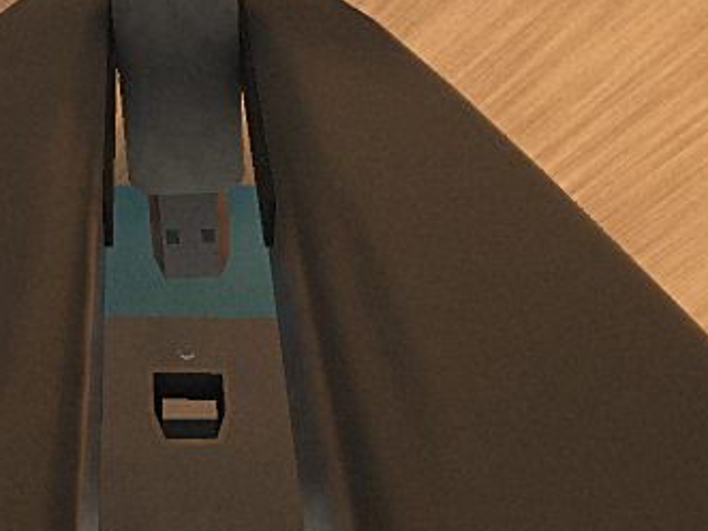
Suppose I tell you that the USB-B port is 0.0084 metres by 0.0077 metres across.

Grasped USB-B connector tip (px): [191, 250]
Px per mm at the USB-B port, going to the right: 8.5
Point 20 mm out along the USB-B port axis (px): [190, 289]
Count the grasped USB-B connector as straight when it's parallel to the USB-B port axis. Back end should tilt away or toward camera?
toward
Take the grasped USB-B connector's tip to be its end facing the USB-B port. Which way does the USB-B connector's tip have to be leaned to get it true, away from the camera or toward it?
Away
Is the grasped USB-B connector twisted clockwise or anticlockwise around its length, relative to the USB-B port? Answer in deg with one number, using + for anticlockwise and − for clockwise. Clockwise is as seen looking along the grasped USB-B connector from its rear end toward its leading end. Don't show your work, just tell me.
0
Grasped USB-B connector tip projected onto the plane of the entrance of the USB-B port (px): [190, 412]
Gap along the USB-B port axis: 27.2 mm
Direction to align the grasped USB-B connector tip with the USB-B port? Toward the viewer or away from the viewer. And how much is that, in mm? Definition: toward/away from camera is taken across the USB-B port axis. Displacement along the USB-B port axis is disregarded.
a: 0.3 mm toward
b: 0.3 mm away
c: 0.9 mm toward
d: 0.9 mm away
d
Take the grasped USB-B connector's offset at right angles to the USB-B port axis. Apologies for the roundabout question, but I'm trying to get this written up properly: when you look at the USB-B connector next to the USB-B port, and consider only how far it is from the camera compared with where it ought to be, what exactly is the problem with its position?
It's too close to the camera
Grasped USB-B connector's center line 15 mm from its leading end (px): [183, 135]
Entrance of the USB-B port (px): [189, 404]
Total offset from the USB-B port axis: 0.9 mm
